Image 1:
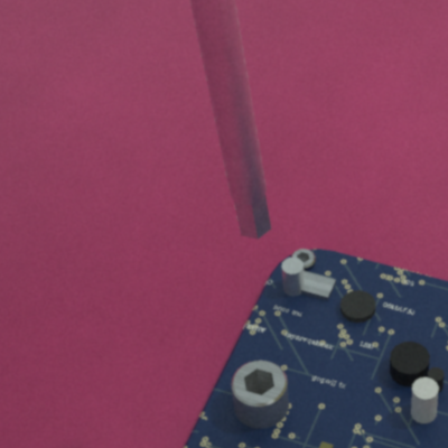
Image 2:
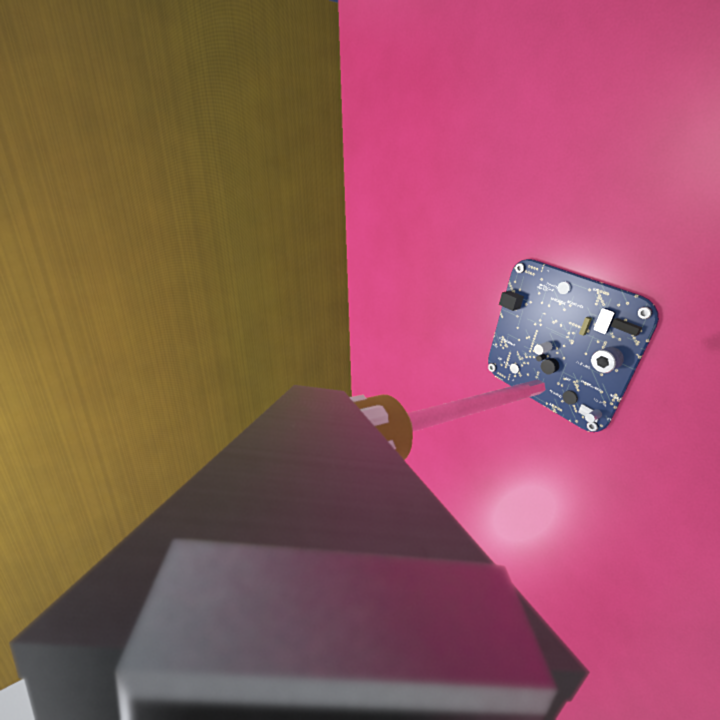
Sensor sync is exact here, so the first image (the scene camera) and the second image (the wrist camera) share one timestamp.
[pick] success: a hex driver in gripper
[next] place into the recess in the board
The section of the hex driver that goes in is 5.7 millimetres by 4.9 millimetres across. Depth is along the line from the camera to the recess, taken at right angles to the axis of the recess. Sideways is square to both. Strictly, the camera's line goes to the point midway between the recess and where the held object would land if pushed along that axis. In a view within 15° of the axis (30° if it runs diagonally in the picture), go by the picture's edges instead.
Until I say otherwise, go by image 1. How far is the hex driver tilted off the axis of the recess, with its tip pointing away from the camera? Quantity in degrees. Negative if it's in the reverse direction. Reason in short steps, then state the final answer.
If it were straight, the hex driver would be seen about 41° from end-on
It's seen about 34° from end-on
Its tail end leans 41 - 34 = 7° nearer to the camera, so its tip points further from the camera
Answer: 7
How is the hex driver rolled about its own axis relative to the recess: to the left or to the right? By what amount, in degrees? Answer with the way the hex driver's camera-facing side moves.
2 degrees right
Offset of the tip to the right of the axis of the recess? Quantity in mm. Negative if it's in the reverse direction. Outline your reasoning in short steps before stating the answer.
Tip at (254, 226), recess at (259, 381)
Gap along the axis ≈ 44.6 mm
Pushed straight in, it lands at (269, 385)
Its miss has a component of 10.2 px to the right
Scale that way ≈ 5.42 px/mm
Offset = 10.2 / 5.42 = 1.9 mm
Answer: 1.9
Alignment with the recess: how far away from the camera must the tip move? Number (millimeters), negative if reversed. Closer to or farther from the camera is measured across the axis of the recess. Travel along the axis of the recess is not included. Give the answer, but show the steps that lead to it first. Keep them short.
Image 1: tip at (254, 226), recess at (259, 381)
Image 2: tip at (539, 386), recess at (602, 361)
Let g be the gap along the axis, d the offset away from image 1's camera, and s the offset to the right in image 1
s ≈ 1.9 mm
In image 1 it looks 24.6 mm out along the axis: 0.57 g + 0.82 d - 0.01 s = 24.6
In image 2 it looks -1.7 mm across the axis (down is positive): 0.89 d - 0.45 s = -1.7
Solving: g = 44.6 mm, d = -0.9 mm
Answer: 0.9
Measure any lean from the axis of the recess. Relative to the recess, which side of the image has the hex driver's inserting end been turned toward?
Right
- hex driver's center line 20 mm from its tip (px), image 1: (240, 150)
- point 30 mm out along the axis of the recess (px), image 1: (248, 280)
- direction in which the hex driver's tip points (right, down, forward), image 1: [0.04, 0.55, 0.84]
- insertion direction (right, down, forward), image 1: [0.01, 0.65, 0.76]
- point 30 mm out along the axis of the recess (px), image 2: (565, 379)
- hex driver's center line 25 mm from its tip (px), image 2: (500, 397)
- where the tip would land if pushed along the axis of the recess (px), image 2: (597, 359)
